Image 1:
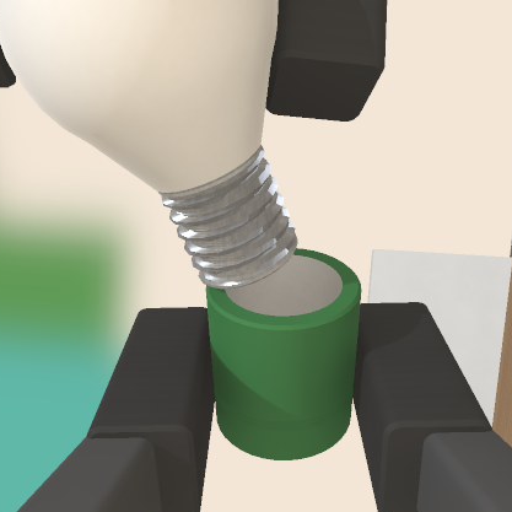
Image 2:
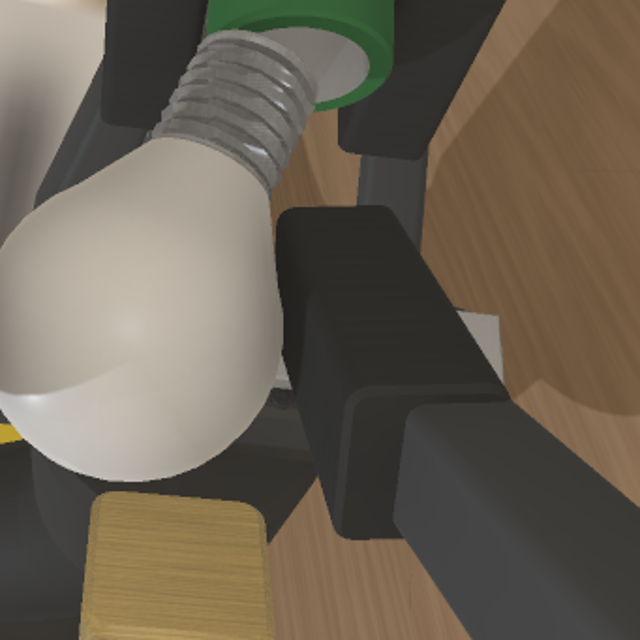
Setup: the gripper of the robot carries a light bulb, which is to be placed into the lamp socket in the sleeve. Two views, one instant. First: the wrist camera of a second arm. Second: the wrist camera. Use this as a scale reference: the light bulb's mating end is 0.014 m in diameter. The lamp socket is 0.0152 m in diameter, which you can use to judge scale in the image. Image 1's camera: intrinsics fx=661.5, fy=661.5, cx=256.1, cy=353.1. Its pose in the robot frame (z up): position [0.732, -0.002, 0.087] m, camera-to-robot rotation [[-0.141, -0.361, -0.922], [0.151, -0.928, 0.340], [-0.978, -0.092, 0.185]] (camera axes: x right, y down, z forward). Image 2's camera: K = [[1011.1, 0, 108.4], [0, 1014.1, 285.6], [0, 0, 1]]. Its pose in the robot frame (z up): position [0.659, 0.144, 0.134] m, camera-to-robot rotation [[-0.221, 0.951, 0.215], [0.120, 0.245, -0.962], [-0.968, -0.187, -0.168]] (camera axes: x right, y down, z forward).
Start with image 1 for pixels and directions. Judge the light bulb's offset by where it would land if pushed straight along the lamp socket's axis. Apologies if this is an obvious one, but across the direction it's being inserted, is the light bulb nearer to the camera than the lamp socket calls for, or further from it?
further

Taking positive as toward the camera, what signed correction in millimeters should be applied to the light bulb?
+2.3 mm

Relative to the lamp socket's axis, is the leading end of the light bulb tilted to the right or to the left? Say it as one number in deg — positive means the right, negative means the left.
20

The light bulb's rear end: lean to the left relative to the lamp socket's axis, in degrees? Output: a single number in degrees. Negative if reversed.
20
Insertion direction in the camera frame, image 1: [0.03, 0.80, 0.60]
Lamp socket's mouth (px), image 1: (283, 283)
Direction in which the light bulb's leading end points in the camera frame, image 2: [0.44, -0.85, 0.30]

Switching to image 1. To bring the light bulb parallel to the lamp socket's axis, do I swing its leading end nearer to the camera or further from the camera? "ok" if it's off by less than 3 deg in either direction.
ok
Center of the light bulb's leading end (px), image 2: (258, 71)
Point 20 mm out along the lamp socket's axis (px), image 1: (283, 127)
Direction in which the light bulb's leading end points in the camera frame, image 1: [0.36, 0.75, 0.56]
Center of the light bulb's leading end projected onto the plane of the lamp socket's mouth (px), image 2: (260, 52)
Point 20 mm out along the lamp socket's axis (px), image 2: (286, 240)
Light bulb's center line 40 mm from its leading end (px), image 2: (89, 409)
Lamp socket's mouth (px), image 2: (296, 68)
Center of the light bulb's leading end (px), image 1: (249, 259)
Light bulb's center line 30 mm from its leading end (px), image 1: (144, 21)
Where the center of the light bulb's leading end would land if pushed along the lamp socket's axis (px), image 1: (250, 274)

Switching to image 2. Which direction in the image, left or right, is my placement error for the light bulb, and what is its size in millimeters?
Left, 3.9 mm

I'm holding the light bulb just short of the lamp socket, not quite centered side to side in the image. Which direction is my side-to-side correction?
Rightward.
